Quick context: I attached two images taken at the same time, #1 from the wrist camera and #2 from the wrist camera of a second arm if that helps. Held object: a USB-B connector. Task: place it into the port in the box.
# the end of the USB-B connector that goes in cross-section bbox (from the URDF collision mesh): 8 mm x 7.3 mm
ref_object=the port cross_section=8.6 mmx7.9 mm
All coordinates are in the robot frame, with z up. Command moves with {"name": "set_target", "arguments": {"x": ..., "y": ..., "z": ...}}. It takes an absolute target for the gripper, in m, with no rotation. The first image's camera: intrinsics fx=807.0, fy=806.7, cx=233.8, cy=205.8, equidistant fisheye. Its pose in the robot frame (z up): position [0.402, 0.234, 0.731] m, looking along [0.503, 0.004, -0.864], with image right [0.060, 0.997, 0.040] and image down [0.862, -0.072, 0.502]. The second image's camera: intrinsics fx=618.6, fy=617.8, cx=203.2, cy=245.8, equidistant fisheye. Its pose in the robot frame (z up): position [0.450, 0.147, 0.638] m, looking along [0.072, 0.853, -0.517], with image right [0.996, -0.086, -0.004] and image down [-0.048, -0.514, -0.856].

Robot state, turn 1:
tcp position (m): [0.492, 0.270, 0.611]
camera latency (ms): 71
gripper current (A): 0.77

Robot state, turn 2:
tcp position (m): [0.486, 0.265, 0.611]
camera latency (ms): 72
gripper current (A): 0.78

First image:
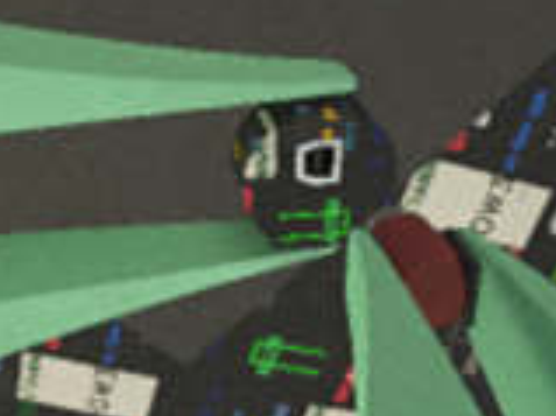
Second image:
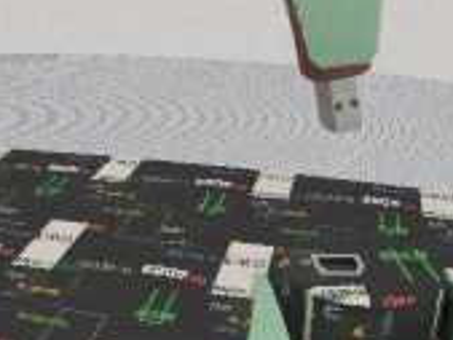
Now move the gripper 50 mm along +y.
{"name": "set_target", "arguments": {"x": 0.486, "y": 0.315, "z": 0.611}}
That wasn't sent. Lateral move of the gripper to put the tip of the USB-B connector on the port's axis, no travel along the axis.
{"name": "set_target", "arguments": {"x": 0.485, "y": 0.259, "z": 0.612}}
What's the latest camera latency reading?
72 ms
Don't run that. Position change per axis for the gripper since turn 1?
[-0.006, -0.005, 0.000]
